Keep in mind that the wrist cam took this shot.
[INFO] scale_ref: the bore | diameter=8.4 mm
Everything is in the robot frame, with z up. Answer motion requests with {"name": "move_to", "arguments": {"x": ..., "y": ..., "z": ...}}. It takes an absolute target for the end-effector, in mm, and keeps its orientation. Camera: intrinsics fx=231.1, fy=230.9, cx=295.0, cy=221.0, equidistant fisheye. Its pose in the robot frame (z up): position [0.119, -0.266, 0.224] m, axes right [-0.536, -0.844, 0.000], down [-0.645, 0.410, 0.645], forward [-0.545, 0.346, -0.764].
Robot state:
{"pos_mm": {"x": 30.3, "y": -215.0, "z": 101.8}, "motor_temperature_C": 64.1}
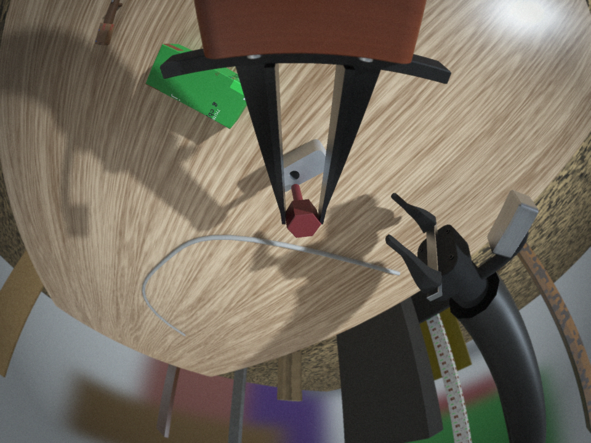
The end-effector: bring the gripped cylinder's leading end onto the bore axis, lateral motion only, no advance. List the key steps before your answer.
Now at {"x": 30.3, "y": -215.0, "z": 101.8}
Move by {"x": 8.4, "y": -4.4, "z": 0.0}
x: 30.3 + 8.4 = 38.7
y: -215.0 - 4.4 = -219.4
z: 101.8 + 0.0 = 101.8
=> {"name": "move_to", "arguments": {"x": 38.7, "y": -219.4, "z": 101.8}}

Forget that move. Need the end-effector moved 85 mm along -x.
{"name": "move_to", "arguments": {"x": -54.7, "y": -215.0, "z": 101.8}}

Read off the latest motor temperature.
64.1 C
